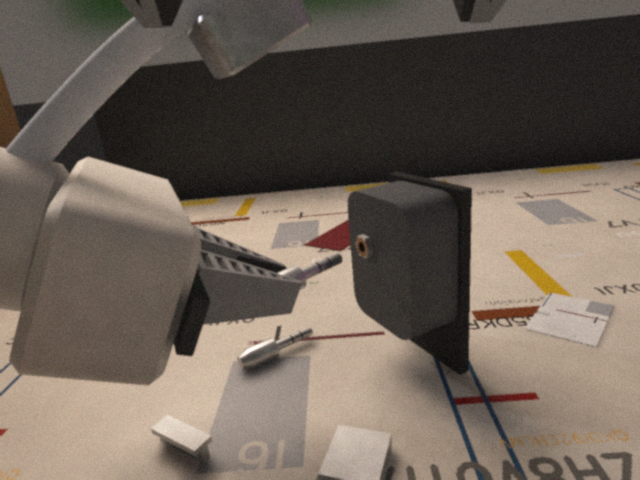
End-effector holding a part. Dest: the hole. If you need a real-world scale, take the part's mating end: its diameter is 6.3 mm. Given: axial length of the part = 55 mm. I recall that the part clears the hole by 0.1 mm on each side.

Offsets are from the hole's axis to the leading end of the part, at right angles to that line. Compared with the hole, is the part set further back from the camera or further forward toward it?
Further forward

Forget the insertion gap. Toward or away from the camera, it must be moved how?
Away from the camera

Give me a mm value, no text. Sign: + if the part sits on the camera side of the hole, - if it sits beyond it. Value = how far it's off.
2.0

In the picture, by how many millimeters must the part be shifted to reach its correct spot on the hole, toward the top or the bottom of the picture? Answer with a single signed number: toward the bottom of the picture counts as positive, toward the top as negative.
-2.1 mm

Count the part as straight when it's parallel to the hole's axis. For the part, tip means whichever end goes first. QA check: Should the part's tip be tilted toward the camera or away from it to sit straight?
The tip should be tilted 12° toward the camera.

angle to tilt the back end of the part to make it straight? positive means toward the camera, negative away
-12°

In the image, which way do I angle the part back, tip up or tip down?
Tip down

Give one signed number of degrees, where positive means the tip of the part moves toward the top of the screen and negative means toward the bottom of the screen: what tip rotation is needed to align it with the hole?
-7
